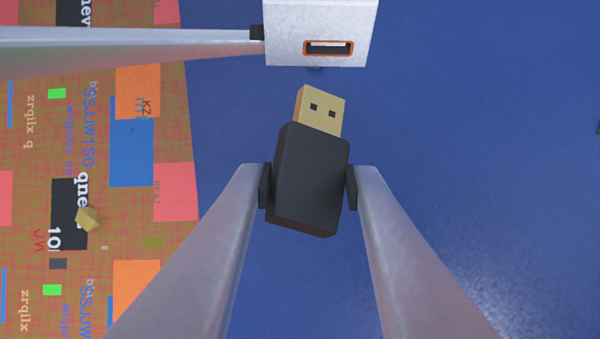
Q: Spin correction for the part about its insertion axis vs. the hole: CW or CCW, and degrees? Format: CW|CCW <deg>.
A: CCW 25
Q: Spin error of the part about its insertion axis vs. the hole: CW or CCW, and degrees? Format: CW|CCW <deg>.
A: CW 25
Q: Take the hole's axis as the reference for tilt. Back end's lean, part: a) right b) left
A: b
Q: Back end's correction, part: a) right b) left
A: a
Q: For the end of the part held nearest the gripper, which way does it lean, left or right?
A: left
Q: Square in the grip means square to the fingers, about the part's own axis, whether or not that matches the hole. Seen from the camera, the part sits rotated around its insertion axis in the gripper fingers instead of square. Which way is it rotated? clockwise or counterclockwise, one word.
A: clockwise
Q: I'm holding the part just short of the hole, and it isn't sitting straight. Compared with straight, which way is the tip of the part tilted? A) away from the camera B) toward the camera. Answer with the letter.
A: B
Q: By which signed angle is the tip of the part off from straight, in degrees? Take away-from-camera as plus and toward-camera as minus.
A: -3°
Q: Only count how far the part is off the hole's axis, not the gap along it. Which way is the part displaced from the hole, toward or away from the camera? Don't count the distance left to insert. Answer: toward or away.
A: toward
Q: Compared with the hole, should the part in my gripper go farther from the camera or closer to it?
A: It should go farther from the camera.
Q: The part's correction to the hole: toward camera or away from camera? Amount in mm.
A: Away from camera, 2.0 mm.
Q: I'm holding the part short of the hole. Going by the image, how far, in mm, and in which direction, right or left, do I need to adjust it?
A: 2.0 mm, right
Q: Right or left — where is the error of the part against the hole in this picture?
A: Left
